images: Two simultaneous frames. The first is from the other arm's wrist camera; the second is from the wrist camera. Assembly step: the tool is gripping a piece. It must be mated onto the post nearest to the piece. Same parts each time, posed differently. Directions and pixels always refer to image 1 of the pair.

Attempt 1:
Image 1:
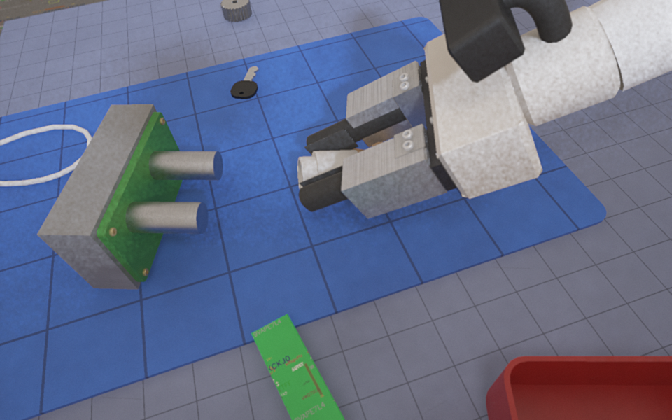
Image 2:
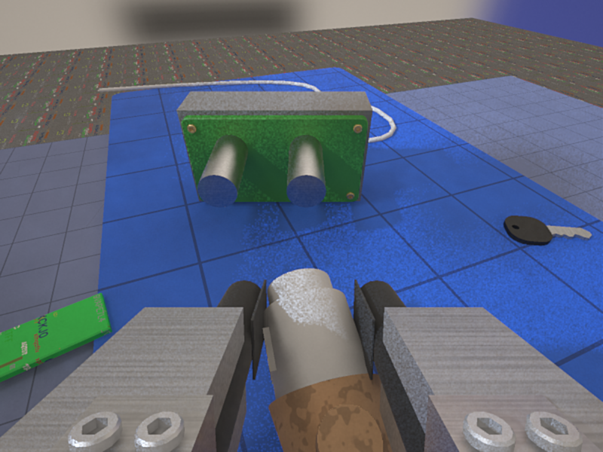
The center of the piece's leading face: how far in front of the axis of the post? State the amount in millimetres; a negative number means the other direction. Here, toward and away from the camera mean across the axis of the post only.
-2
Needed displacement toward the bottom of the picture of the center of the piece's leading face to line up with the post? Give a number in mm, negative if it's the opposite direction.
-6
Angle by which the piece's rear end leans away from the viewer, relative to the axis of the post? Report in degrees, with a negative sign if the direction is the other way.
16.8
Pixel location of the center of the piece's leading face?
[299, 174]
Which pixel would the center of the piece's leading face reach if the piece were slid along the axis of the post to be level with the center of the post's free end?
[219, 174]
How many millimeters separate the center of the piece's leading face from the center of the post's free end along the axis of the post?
53 mm

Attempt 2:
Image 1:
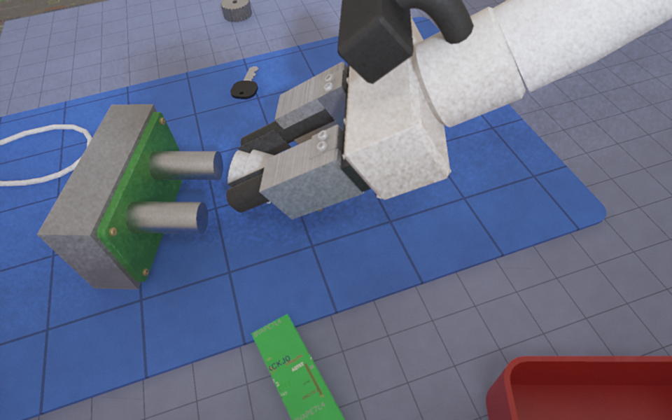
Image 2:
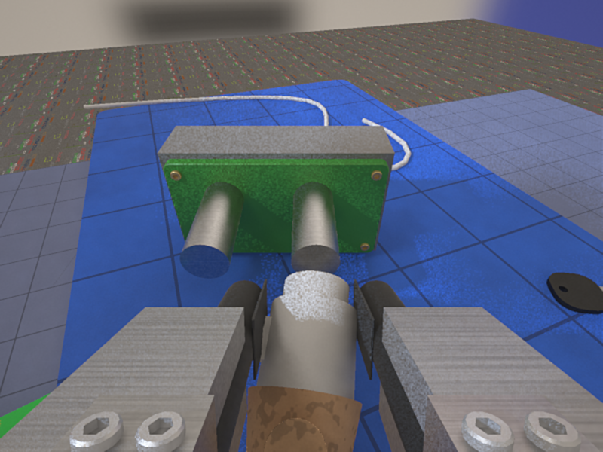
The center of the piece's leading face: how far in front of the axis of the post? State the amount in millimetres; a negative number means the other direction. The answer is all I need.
-2
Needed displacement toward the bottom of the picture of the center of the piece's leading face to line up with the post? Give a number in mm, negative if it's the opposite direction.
-1
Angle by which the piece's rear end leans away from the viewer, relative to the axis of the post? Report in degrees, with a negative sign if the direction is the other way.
6.3
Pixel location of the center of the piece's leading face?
[233, 167]
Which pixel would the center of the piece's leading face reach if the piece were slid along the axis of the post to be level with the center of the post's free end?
[219, 167]
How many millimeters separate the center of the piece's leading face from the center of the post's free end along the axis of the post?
10 mm
